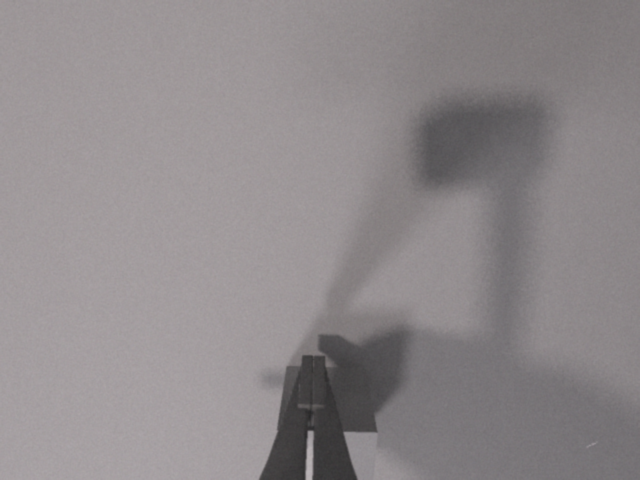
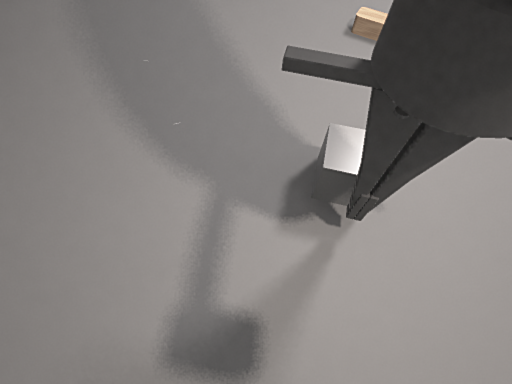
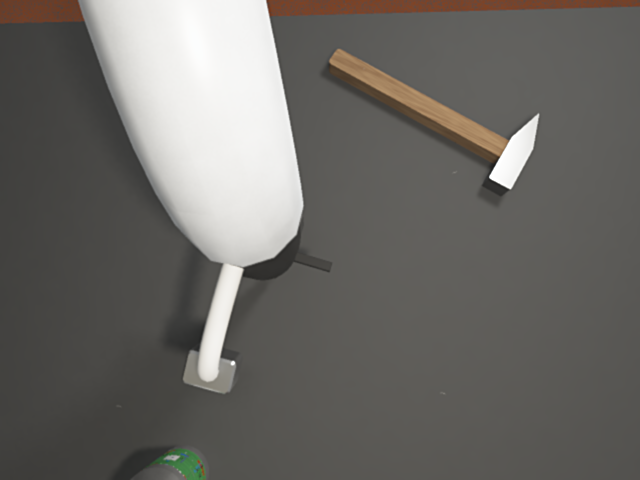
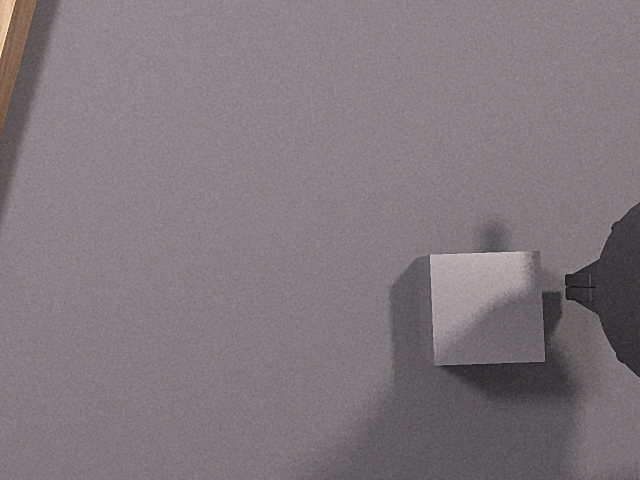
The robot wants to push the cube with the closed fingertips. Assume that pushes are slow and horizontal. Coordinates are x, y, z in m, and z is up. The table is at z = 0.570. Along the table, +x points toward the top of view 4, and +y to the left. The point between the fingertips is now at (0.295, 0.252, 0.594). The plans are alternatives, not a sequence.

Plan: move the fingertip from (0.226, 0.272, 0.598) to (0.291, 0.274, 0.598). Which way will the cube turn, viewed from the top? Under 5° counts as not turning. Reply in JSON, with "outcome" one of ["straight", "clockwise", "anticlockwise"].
{"outcome": "anticlockwise"}

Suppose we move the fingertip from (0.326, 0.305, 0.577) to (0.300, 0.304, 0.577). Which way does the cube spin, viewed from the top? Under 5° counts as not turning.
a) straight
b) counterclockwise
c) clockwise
b

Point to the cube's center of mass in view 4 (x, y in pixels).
(476, 306)

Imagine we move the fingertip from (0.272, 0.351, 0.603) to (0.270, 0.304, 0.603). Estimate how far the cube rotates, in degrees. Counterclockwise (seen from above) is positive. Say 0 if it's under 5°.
16

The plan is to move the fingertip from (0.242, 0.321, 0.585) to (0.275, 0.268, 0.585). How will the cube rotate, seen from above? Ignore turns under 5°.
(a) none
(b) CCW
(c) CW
b

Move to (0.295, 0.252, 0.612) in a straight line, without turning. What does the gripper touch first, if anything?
Nothing

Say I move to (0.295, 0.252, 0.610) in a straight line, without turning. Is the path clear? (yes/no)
yes

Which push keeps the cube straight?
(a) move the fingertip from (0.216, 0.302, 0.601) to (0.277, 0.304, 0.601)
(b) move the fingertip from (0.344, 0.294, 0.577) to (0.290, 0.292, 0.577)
(b)

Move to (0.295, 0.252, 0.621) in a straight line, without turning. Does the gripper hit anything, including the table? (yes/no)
no
